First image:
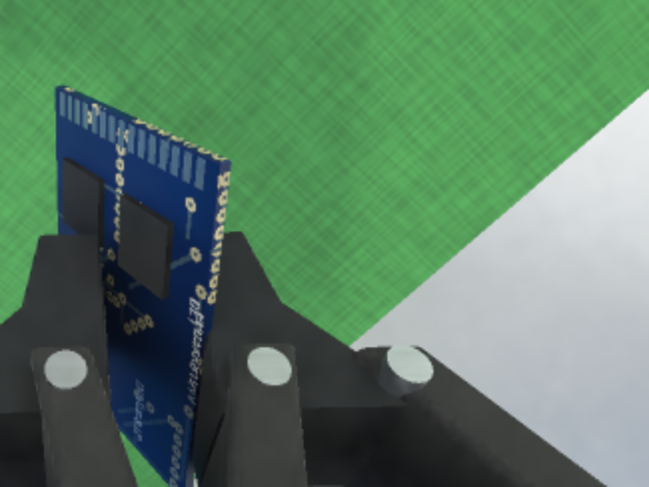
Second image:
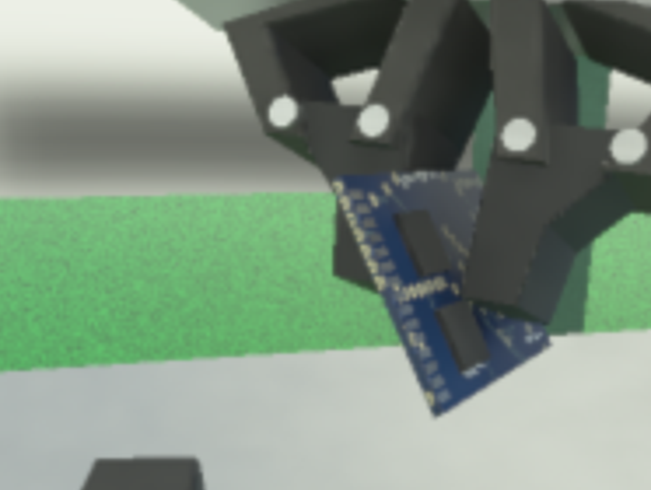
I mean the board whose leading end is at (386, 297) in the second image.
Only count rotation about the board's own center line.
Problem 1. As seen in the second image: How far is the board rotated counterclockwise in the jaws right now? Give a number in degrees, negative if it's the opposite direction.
31
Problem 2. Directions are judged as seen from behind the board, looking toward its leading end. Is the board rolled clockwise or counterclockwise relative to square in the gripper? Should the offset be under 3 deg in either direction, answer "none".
clockwise
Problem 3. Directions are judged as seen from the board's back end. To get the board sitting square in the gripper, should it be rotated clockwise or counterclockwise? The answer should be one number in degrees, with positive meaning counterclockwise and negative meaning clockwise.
31
